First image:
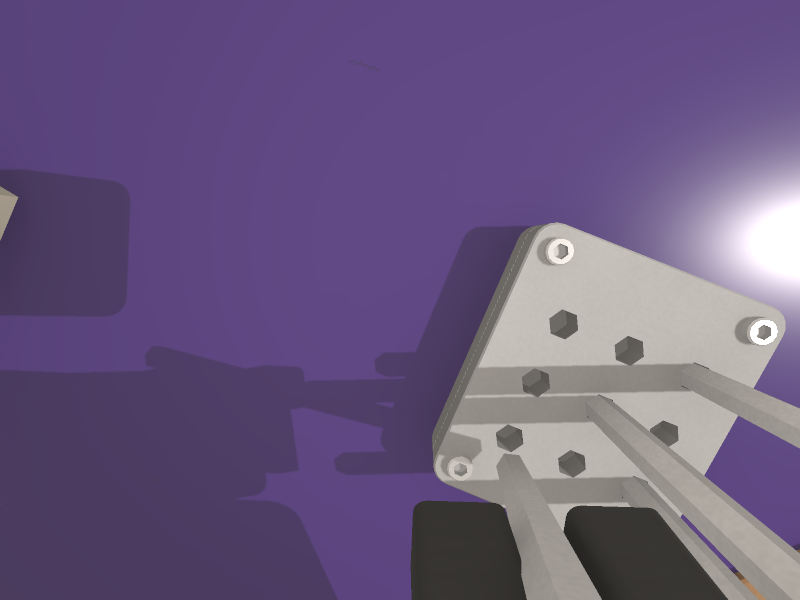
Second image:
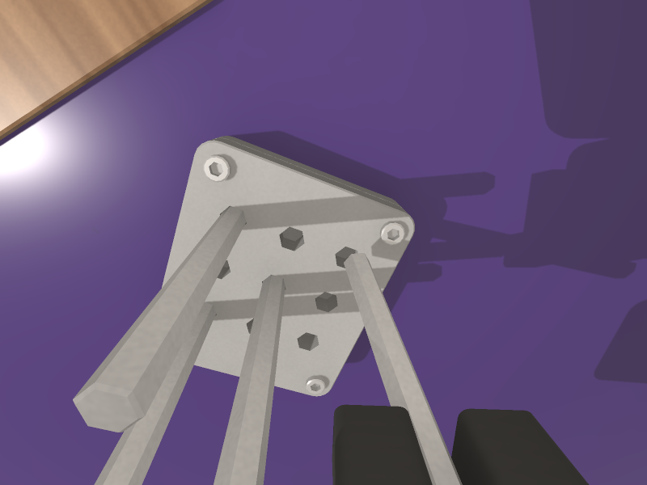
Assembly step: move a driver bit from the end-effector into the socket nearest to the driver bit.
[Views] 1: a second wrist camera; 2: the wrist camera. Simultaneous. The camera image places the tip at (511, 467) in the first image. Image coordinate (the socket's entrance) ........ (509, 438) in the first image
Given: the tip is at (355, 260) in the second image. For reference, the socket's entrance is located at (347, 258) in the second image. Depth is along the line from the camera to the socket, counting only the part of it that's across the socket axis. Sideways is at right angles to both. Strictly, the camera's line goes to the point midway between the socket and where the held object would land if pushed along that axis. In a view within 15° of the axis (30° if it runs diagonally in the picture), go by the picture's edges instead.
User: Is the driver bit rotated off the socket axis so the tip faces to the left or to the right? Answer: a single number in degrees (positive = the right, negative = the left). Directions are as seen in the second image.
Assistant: -2

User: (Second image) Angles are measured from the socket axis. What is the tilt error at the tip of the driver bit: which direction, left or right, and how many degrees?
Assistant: Left, 2°

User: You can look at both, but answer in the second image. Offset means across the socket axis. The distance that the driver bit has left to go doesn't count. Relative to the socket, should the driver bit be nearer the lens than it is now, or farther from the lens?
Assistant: Farther

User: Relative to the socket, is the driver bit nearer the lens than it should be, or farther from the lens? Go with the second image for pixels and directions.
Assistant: Nearer

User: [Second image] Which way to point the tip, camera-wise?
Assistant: Away from the camera.

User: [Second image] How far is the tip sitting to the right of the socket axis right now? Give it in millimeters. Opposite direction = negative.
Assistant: 1.8

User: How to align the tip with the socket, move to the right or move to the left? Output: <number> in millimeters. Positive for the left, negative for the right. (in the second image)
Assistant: 1.8

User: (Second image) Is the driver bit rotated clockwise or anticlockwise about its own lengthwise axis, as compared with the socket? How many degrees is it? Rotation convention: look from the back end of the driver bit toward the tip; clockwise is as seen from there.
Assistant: Anticlockwise, 20°

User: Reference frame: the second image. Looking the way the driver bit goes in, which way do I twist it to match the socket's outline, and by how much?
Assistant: Clockwise, 20°
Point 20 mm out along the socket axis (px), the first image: (535, 495)
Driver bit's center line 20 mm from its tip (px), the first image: (522, 495)
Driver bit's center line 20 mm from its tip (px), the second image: (385, 338)
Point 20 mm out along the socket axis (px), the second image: (359, 303)
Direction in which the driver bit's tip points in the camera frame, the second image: [-0.17, -0.65, 0.74]
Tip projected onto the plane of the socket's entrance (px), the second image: (351, 248)
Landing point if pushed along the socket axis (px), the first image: (504, 449)
